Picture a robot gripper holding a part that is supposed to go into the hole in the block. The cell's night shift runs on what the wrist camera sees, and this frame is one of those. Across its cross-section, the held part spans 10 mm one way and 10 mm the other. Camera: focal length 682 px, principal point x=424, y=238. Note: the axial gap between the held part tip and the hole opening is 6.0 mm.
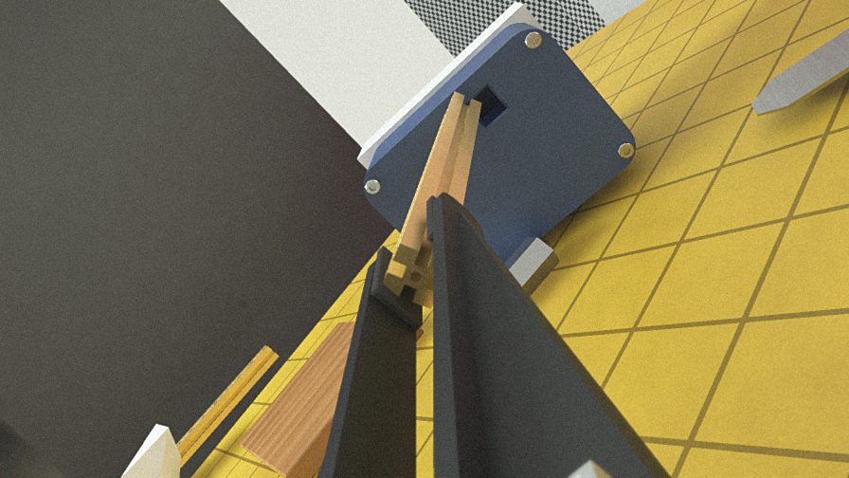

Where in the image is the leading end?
x=462, y=110

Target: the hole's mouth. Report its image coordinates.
x=486, y=107

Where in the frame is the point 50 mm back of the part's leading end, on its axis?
x=449, y=154

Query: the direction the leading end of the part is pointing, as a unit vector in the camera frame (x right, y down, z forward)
[0.12, -0.41, 0.90]

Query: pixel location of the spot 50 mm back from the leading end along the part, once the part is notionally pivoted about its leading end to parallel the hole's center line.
x=467, y=142

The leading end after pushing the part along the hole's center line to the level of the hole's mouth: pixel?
x=461, y=107

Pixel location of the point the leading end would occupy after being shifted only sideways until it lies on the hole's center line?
x=487, y=110

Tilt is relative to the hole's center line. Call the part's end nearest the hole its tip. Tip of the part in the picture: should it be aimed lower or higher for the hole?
lower

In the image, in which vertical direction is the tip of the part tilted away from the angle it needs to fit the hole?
Up

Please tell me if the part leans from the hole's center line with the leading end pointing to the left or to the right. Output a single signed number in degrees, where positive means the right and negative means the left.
5

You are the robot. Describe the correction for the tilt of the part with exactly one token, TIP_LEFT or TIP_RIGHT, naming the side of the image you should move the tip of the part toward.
TIP_LEFT

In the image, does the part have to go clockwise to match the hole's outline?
Yes.

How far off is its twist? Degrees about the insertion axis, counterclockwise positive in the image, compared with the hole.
+25

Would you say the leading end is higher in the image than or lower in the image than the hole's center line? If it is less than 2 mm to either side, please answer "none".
none

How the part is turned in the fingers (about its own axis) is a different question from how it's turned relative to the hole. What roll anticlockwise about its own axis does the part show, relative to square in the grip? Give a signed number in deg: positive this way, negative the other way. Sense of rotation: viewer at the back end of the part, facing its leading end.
21
